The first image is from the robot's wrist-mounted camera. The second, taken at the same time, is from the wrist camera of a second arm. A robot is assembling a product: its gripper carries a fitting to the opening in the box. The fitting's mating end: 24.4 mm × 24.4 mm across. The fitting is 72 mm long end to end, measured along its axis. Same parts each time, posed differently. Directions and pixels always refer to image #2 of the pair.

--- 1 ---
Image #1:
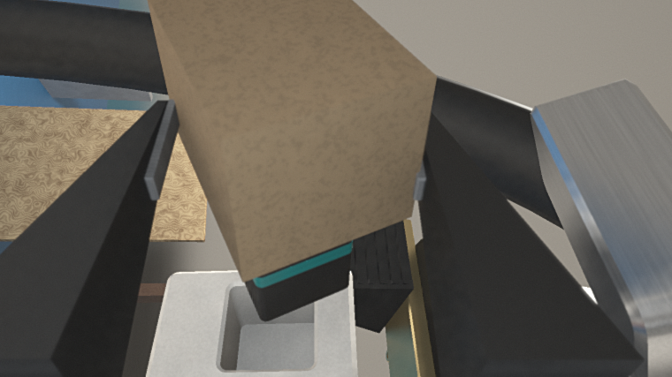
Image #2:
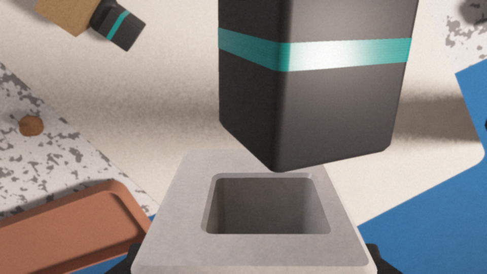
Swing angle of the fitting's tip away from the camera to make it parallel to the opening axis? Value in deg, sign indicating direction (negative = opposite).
-3

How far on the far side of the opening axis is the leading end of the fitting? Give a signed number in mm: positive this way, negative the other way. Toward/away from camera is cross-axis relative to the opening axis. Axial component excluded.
-6.2

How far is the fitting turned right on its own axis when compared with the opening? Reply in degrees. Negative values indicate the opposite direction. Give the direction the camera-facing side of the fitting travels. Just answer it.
25

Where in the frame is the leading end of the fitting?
(297, 136)

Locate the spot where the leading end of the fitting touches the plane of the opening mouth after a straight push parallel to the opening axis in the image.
(294, 214)

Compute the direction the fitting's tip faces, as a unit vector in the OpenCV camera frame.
[-0.02, 0.92, 0.38]

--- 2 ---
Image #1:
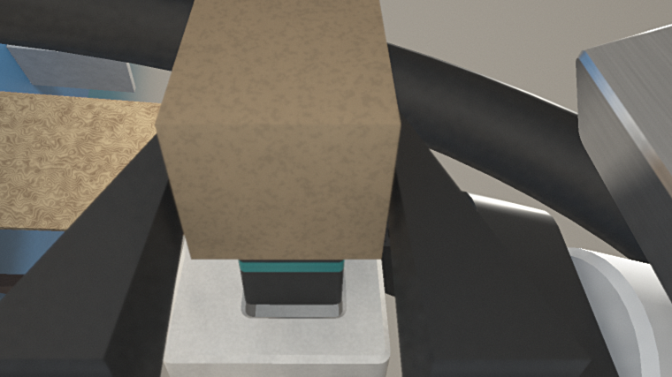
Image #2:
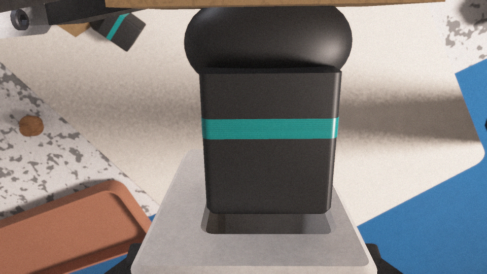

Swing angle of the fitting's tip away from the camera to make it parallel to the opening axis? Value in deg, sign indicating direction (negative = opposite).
0

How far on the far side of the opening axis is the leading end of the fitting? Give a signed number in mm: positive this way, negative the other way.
0.0

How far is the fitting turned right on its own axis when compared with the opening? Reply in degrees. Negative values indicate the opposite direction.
0

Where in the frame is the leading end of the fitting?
(266, 186)

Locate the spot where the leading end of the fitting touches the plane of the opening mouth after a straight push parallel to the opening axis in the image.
(266, 198)

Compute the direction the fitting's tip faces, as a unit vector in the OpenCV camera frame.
[0.01, 0.94, 0.34]

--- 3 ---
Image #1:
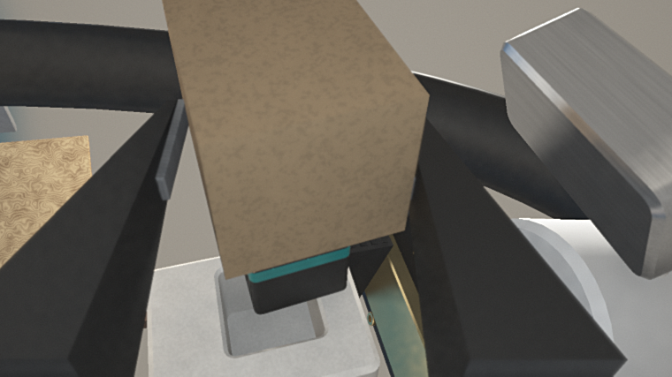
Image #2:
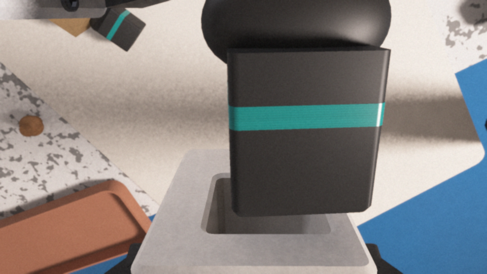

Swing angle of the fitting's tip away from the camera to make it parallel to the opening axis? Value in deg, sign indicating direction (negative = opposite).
0

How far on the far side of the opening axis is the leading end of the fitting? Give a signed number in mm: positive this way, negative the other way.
-6.4

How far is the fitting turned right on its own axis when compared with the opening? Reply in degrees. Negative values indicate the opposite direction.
4

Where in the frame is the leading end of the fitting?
(290, 183)

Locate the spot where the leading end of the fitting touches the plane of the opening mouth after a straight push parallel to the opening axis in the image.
(289, 214)

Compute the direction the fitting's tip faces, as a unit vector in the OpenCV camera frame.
[0.01, 0.94, 0.34]

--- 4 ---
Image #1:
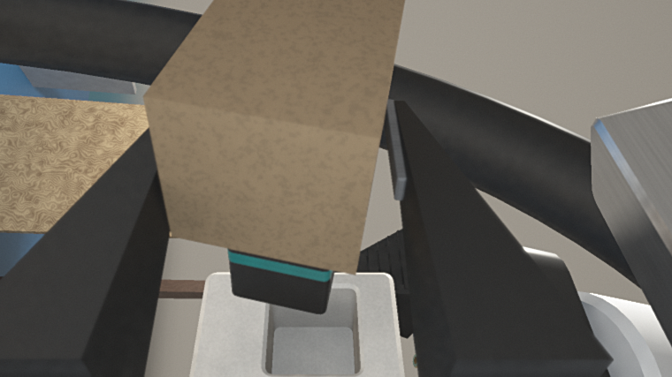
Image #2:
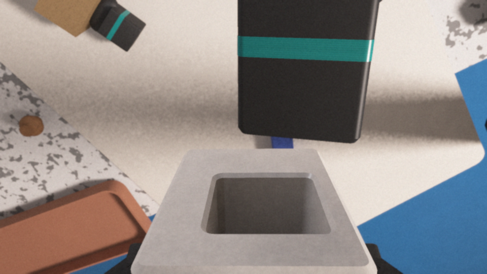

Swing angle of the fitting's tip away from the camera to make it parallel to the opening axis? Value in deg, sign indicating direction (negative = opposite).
-3

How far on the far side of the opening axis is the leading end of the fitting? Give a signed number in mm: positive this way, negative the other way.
7.2

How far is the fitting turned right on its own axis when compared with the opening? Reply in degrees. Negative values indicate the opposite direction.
-12

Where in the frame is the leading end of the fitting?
(300, 119)

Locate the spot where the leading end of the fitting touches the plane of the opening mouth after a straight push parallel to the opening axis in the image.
(297, 185)

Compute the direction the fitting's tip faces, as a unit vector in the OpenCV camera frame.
[0.00, 0.92, 0.38]

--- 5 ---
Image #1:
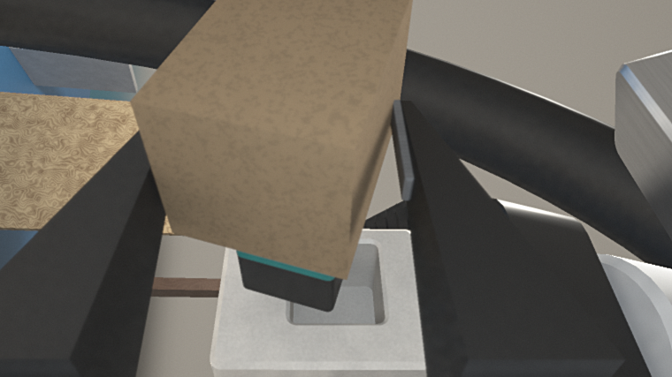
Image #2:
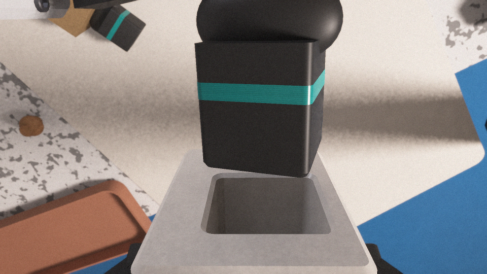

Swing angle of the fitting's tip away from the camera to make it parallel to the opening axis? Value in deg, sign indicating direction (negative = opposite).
0

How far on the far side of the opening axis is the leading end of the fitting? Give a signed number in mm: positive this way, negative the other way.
9.6

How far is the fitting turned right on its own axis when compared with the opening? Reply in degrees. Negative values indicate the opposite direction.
-17

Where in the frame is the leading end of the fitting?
(266, 153)

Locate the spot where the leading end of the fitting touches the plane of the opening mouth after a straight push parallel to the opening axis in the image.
(266, 179)

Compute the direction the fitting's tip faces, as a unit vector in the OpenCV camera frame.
[0.03, 0.94, 0.33]
